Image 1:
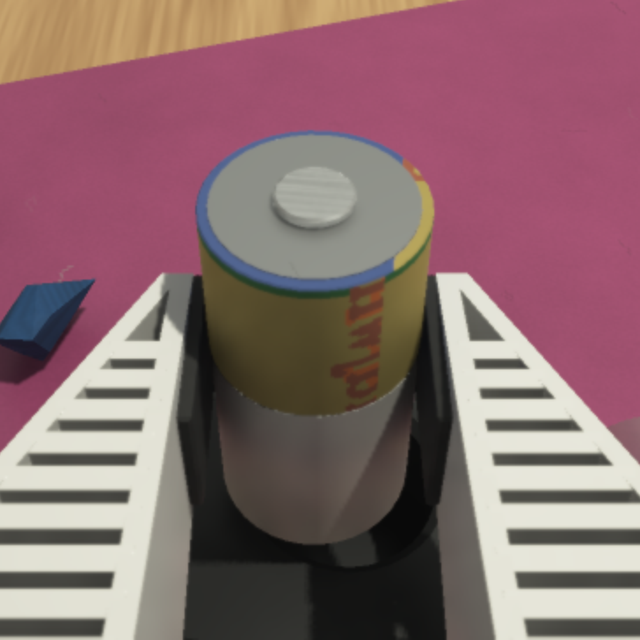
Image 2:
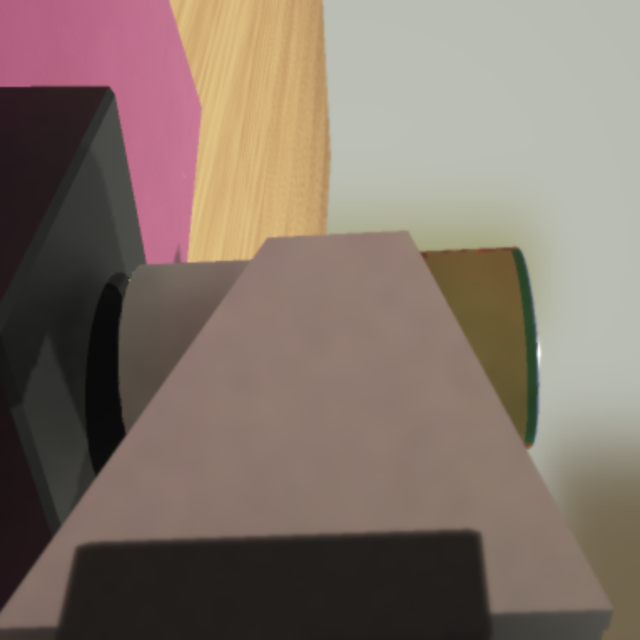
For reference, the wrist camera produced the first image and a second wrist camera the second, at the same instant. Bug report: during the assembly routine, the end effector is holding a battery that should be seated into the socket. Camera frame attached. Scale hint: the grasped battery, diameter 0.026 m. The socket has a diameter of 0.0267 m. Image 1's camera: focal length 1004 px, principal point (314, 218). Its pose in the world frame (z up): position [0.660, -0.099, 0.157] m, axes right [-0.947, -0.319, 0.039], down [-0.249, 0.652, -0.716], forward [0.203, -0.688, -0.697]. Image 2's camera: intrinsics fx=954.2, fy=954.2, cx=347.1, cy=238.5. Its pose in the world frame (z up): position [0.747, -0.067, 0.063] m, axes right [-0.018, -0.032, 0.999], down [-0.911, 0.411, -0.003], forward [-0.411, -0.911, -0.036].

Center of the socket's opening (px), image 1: (345, 475)
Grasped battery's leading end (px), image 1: (314, 462)
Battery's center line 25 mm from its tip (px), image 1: (314, 349)
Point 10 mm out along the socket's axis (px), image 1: (349, 436)
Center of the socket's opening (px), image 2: (119, 381)
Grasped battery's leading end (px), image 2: (143, 362)
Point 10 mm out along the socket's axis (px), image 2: (192, 381)
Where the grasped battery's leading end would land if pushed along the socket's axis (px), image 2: (111, 362)
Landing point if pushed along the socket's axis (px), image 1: (313, 478)
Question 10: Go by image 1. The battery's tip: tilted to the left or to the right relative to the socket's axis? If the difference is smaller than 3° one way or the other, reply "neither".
neither
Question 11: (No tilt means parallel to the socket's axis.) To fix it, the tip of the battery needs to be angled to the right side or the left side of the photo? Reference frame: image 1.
It needs to be angled to the left side.
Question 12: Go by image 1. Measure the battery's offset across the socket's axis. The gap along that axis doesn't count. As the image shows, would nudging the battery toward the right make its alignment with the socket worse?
No
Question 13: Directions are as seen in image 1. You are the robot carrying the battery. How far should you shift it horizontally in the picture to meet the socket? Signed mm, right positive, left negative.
+5 mm
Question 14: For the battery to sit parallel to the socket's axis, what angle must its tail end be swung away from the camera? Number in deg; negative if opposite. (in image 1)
-1
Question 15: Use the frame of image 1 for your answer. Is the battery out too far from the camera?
No
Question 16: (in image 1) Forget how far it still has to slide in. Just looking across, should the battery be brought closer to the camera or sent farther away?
farther away
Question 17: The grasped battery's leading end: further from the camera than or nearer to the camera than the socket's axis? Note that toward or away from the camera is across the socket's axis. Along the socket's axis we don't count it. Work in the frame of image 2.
Nearer
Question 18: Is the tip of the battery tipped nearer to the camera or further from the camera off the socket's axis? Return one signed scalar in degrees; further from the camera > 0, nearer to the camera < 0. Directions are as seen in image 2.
1
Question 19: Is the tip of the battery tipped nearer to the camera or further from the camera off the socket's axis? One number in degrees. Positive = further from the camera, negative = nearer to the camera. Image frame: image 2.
1
